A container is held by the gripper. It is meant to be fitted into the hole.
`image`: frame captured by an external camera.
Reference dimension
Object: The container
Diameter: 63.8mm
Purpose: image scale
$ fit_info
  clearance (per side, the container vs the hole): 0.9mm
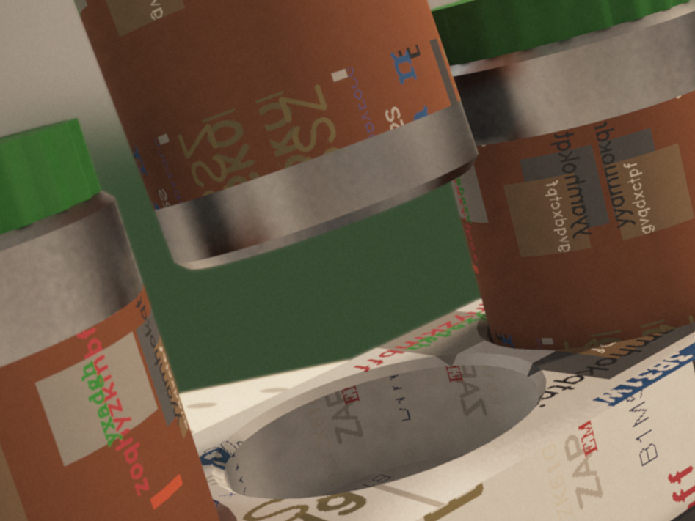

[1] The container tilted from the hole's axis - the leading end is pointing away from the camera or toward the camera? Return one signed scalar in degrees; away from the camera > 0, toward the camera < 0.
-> -4

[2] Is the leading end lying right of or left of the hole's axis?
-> Right

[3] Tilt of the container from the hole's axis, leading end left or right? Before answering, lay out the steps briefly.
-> Leading end at (329, 215)
30 mm back along its center line: (277, 71)
If it were straight, that would be at (287, 68)
The difference has a component of 10.3 px left
At about 5.14 px/mm, that's 10.3 / 5.14 = 2.0 mm
Its rear end leans asin(2.0 / 30) = 4° that way, so its leading end points right
So: Right

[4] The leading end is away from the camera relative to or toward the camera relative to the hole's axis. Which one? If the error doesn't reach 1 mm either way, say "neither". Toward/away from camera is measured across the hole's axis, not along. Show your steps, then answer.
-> Leading end at (329, 215), hole at (377, 418)
Gap along the axis ≈ 41.8 mm
Pushed straight in, it lands at (383, 407)
Its miss has a component of 8.5 px away from the camera
Scale that way ≈ 1.57 px/mm
Offset = 8.5 / 1.57 = 5.4 mm
So: Away

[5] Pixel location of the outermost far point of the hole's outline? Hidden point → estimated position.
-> (364, 373)

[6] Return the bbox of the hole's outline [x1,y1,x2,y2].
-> [221, 357, 535, 493]

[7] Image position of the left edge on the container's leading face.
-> (188, 265)

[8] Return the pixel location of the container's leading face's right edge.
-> (469, 164)

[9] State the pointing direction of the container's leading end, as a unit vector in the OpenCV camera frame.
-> [0.33, 0.93, 0.15]

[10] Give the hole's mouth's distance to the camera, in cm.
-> 24.4 cm

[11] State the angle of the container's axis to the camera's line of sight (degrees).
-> 85°

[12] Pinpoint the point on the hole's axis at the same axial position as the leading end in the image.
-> (320, 222)
